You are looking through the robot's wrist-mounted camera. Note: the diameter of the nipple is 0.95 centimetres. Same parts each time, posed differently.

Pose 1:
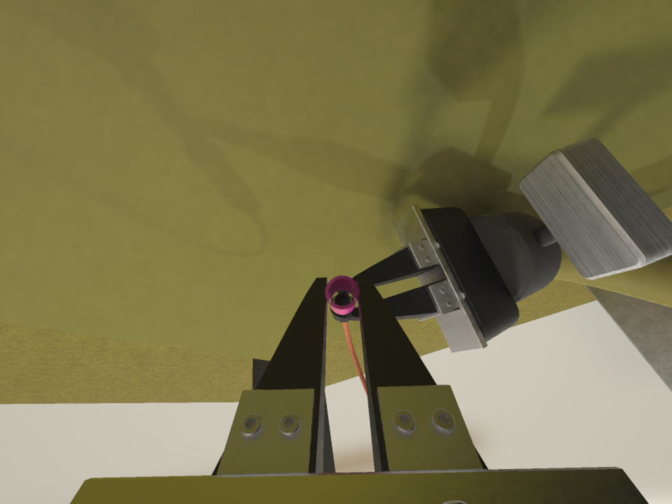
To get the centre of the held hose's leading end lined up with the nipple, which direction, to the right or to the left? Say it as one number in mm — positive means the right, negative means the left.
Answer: 0
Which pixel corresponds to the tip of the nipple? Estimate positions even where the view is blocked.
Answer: (342, 301)
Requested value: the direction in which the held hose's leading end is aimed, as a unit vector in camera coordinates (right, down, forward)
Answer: [0.03, 0.29, 0.96]

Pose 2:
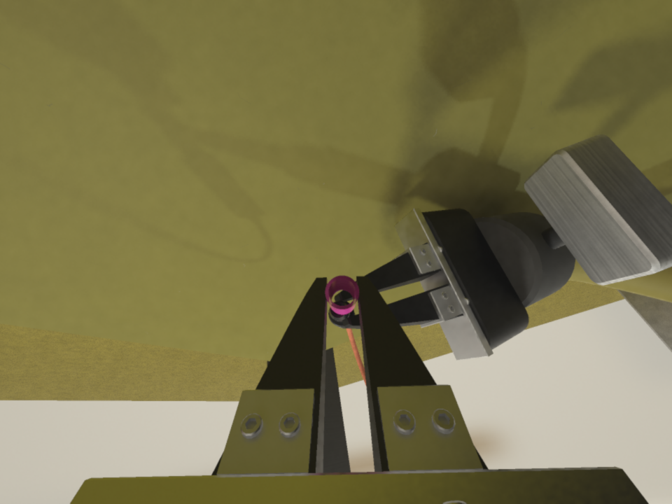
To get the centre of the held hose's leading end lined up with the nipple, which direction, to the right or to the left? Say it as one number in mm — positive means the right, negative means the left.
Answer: -2
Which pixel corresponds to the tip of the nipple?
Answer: (338, 309)
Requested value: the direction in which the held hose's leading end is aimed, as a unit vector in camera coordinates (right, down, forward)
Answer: [0.03, 0.29, 0.96]

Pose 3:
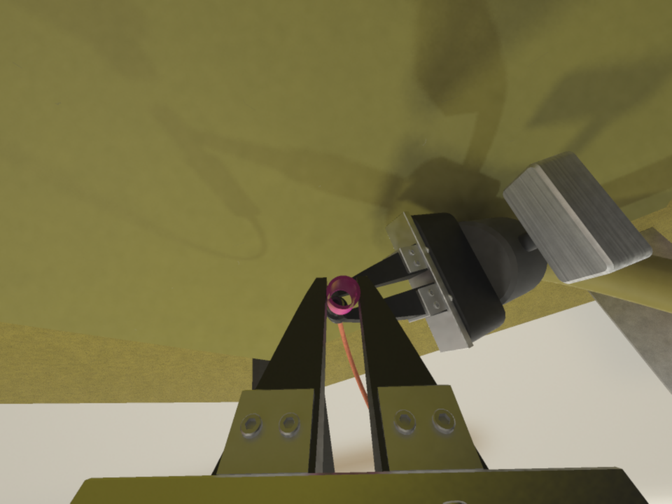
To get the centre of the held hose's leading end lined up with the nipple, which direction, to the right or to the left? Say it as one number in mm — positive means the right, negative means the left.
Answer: -3
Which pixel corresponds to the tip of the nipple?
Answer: (334, 304)
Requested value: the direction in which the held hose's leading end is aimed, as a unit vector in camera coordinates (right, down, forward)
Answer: [-0.02, 0.30, 0.96]

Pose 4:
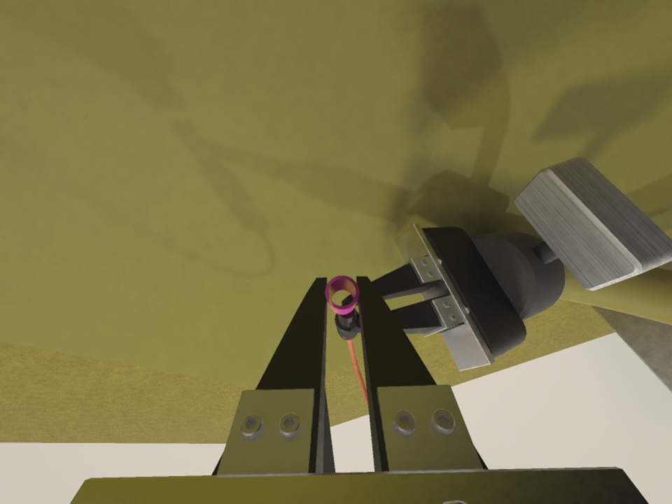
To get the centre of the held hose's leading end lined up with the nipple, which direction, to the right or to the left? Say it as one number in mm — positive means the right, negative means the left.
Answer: 2
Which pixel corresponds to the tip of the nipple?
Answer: (346, 310)
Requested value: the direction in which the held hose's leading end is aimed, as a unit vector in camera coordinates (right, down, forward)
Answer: [0.03, 0.29, 0.96]

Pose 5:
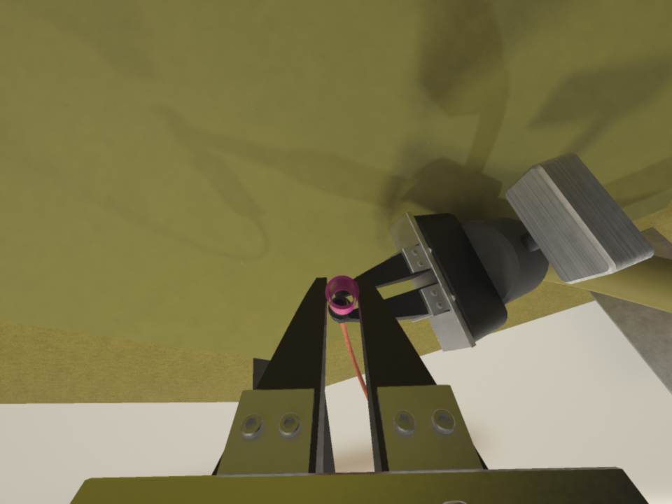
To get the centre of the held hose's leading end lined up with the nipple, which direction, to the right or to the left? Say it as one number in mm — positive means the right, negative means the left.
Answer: -2
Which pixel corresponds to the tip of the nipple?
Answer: (339, 303)
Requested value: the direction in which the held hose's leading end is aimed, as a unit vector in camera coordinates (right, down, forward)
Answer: [0.03, 0.29, 0.96]

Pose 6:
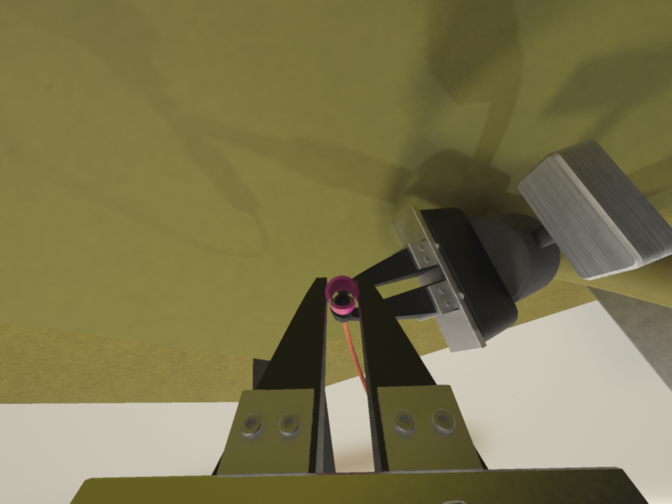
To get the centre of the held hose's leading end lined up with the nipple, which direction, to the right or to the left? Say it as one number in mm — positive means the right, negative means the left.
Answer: 0
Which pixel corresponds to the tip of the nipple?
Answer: (342, 301)
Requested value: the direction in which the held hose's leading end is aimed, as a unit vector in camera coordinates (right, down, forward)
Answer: [0.03, 0.29, 0.96]

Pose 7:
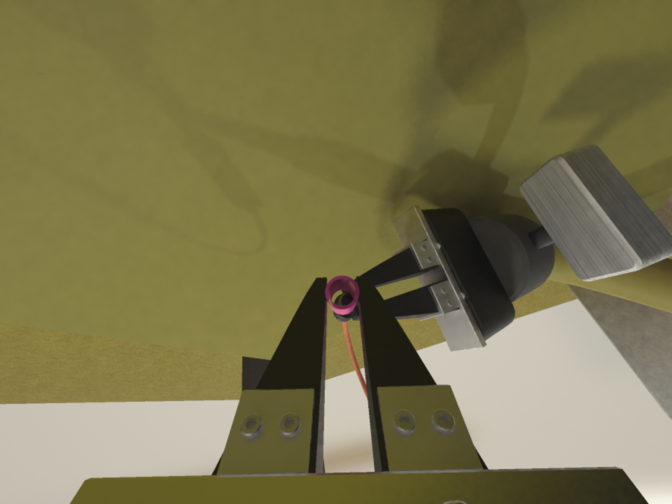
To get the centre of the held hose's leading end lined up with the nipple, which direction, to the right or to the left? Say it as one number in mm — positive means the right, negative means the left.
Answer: 3
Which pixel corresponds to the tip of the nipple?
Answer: (348, 301)
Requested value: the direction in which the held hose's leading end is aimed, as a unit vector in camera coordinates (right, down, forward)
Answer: [0.03, 0.29, 0.96]

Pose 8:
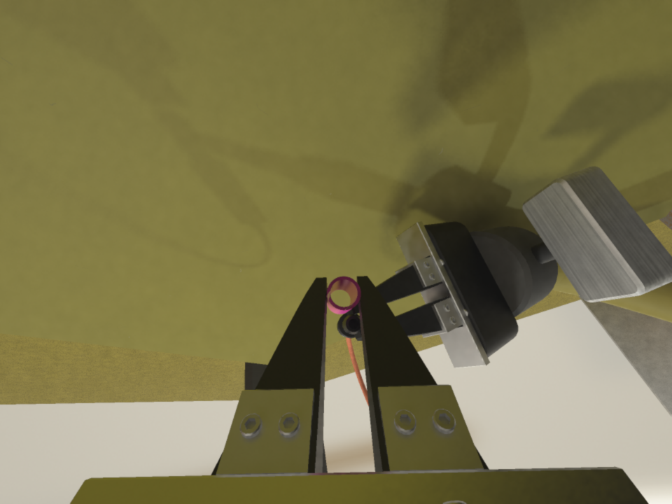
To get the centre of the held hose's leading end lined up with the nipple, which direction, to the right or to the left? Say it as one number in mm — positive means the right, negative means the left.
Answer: 7
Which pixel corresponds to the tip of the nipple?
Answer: (353, 323)
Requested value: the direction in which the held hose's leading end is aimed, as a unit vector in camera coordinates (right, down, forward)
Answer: [-0.04, 0.28, 0.96]
